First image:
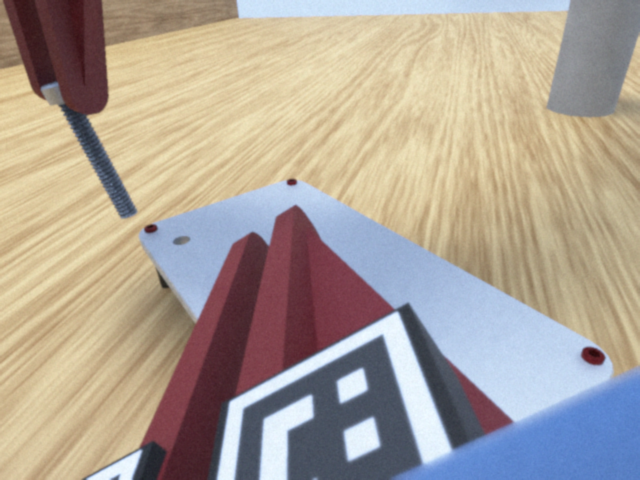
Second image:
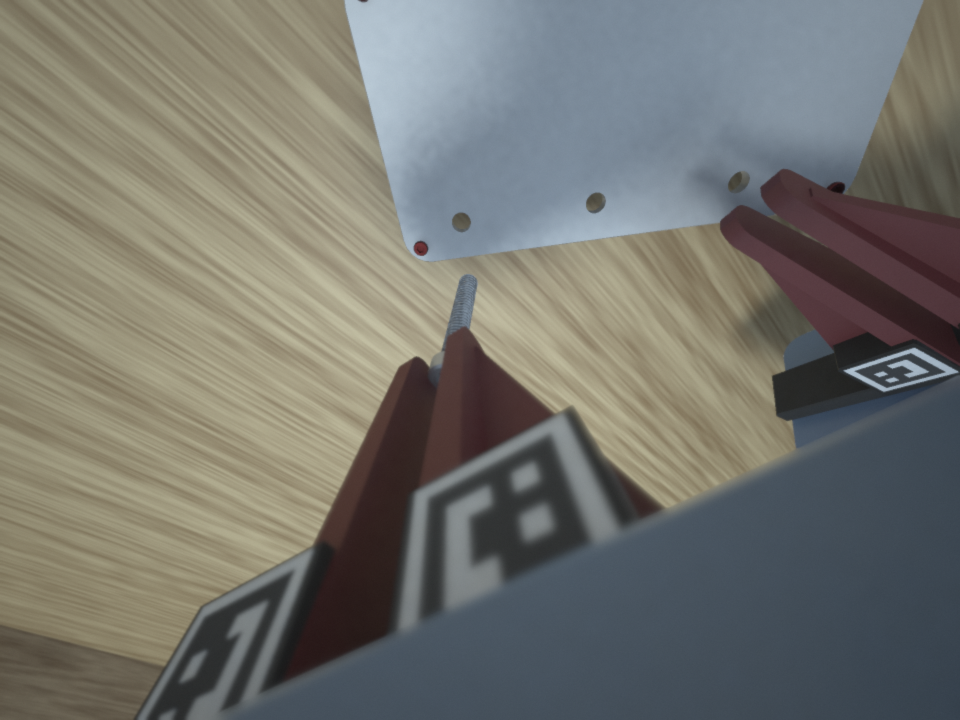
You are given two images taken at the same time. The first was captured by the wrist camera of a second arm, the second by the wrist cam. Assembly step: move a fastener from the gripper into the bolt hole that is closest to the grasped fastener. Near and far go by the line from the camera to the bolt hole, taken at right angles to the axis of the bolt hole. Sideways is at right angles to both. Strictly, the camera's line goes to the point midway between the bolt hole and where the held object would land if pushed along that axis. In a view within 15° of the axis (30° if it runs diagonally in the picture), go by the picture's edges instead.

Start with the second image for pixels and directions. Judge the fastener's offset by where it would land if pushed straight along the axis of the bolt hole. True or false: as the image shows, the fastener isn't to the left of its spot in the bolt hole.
True
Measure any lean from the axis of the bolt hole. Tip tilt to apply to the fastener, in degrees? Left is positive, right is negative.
+3°
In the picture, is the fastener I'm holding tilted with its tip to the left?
No
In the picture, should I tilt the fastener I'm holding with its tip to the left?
Yes
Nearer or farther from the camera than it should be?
farther
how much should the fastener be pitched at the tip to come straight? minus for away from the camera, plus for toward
-10°
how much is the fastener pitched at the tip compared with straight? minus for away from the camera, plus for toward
+10°
